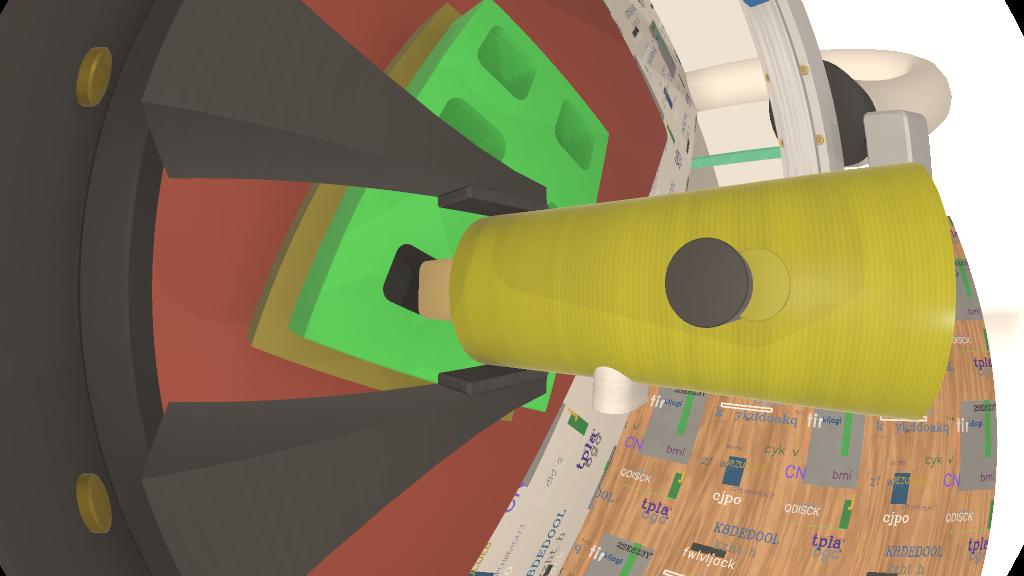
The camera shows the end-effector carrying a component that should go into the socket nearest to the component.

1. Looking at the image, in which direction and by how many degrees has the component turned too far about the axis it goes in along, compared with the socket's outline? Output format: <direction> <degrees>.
counterclockwise 21
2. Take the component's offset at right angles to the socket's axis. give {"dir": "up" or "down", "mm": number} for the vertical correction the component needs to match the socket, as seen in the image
{"dir": "up", "mm": 2.4}
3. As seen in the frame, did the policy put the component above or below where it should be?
Below
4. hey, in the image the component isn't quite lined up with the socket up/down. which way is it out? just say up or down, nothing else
down
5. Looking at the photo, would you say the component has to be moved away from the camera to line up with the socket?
No
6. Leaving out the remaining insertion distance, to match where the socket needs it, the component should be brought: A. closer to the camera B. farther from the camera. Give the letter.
A
